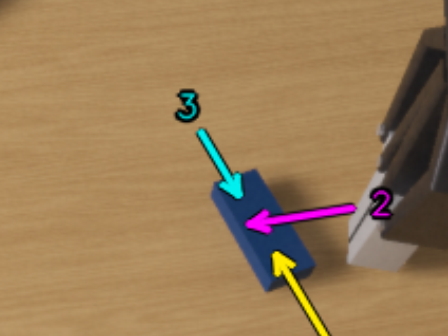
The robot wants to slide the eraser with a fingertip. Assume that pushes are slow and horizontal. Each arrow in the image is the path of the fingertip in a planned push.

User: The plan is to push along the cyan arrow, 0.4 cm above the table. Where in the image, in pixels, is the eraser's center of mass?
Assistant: (260, 228)

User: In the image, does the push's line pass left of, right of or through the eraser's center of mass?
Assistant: Through it

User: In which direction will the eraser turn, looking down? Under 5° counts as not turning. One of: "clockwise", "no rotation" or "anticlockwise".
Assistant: no rotation
